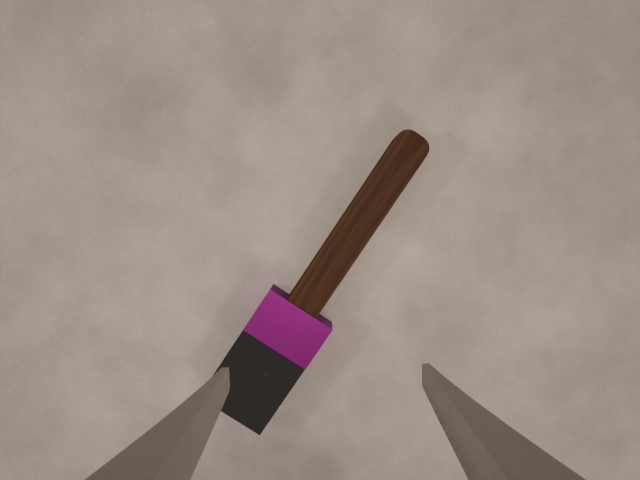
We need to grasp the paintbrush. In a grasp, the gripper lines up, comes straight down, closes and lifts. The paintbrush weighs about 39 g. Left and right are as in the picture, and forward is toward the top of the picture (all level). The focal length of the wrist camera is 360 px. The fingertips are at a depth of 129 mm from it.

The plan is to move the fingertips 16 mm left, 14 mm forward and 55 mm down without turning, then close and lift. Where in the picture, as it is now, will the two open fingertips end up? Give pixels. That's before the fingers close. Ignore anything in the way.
(224, 298) and (360, 295)

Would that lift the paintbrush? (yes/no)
no

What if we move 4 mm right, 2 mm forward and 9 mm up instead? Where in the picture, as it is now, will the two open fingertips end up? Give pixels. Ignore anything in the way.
(234, 384) and (440, 380)

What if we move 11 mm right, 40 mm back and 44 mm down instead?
(277, 412) and (418, 409)

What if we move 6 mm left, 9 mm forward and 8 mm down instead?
(216, 344) and (399, 340)

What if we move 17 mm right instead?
(277, 377) and (469, 373)

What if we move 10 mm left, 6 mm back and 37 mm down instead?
(227, 351) and (377, 348)

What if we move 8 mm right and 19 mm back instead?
(253, 427) and (443, 424)

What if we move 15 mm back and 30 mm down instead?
(247, 377) and (402, 374)
